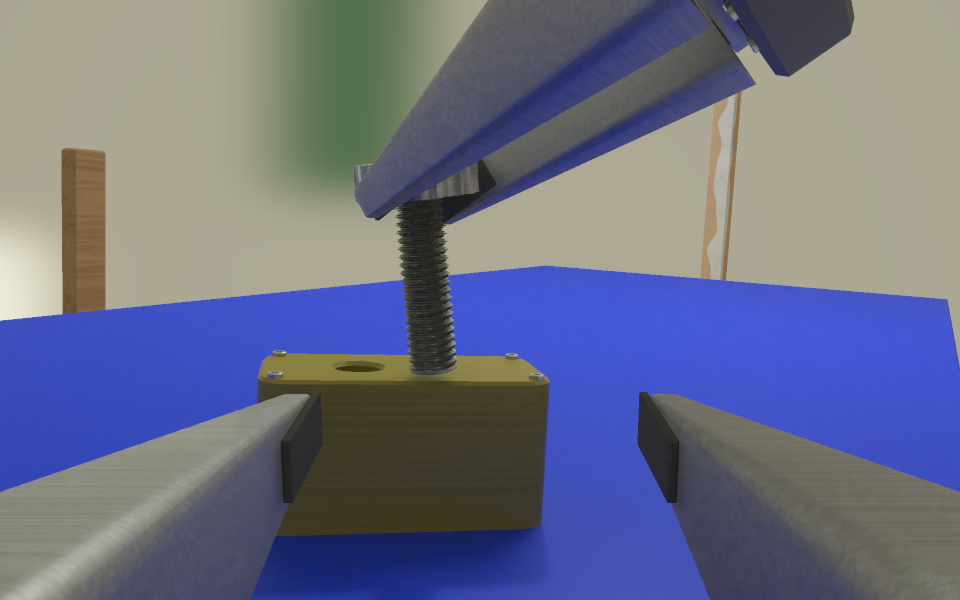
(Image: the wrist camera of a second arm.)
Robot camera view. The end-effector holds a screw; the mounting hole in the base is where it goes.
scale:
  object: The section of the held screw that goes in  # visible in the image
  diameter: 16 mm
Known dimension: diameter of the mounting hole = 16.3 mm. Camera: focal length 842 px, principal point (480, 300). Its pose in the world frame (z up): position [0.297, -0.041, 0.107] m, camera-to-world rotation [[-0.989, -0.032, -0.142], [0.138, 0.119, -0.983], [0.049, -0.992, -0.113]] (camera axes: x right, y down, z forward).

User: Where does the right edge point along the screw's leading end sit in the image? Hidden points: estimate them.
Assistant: (455, 366)
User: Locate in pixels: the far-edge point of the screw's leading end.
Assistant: (432, 363)
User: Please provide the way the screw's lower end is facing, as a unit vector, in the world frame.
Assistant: [-0.13, -0.05, -0.99]
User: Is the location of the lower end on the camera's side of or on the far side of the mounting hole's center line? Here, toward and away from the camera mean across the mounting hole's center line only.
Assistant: Camera's side
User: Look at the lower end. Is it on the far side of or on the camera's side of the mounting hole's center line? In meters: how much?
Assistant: 0.0169 m to the camera's side
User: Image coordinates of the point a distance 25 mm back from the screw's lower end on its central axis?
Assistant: (426, 293)
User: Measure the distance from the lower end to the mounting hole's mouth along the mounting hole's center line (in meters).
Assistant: 0.0033
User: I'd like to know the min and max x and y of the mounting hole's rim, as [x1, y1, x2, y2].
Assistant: [334, 361, 382, 371]
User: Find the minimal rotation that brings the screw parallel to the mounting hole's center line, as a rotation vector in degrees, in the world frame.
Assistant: [3, -8, 0]
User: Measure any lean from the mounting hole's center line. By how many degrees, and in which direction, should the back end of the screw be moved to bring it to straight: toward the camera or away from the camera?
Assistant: 3°, away from the camera
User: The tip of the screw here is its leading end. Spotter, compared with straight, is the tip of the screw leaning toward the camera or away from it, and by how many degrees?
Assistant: Away from the camera, 3°
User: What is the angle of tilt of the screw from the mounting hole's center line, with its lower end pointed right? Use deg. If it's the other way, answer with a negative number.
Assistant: 8
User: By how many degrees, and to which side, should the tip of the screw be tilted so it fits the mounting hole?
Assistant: 8° to the left
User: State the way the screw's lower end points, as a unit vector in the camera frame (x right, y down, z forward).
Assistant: [0.08, 0.98, 0.18]
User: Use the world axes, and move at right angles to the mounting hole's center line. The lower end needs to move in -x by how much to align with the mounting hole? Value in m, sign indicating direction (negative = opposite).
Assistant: -0.0241
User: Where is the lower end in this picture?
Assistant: (433, 368)
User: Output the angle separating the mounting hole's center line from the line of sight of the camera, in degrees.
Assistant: 79
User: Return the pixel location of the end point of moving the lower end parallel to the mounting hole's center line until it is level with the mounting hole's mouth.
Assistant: (433, 378)
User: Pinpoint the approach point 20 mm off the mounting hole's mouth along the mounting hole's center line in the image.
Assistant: (360, 308)
